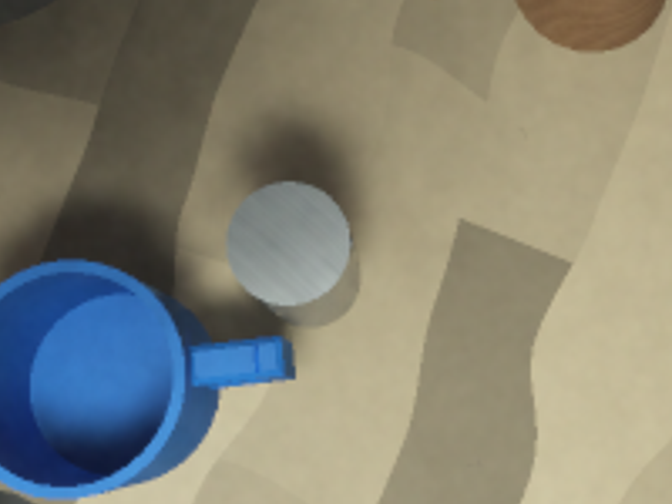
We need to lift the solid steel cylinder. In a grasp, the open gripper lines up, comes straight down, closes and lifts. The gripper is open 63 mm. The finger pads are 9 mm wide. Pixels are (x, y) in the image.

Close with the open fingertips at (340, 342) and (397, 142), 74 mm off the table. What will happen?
A finger catches its edge, and pushes it aside.
